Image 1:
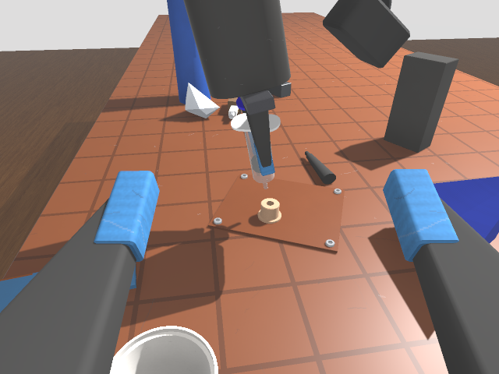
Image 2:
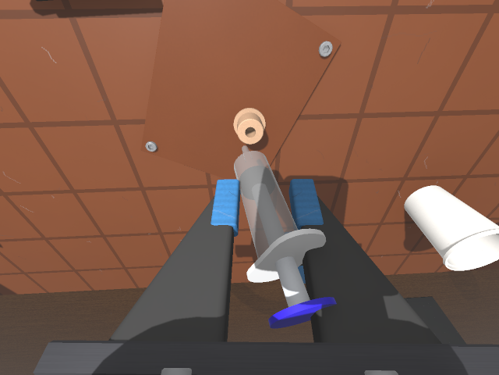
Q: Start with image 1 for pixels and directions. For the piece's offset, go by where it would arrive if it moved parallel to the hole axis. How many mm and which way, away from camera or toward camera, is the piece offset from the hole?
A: 3 mm away from the camera.
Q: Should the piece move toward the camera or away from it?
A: toward
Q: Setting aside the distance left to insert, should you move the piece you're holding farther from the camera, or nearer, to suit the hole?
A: Nearer
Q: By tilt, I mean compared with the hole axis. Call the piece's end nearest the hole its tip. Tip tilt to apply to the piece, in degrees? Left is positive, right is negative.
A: +8°
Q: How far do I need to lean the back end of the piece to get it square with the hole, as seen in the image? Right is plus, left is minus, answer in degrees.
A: 8°
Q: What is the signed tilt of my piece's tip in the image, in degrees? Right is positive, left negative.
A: 8°
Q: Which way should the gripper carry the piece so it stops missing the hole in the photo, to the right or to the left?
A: It should carry it to the right.
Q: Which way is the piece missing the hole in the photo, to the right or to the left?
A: It's missing it to the left.
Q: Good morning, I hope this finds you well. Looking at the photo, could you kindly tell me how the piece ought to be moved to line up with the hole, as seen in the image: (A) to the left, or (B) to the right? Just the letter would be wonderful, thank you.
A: B
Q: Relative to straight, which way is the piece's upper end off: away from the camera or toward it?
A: Its upper end is off toward the camera.
